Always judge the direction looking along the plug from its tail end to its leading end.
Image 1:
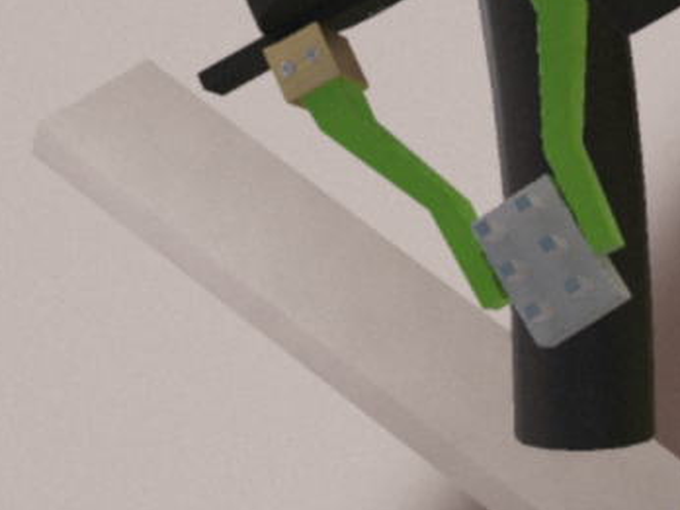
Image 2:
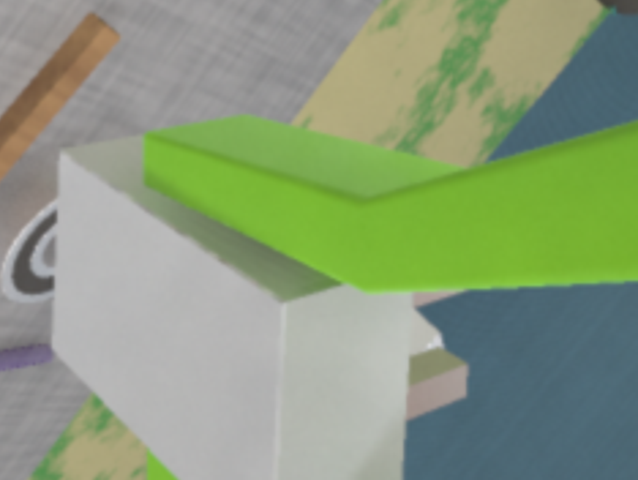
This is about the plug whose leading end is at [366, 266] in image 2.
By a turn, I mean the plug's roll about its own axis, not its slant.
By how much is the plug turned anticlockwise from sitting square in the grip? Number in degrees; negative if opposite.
-5
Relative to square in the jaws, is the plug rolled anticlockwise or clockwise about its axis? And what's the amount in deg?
5° clockwise
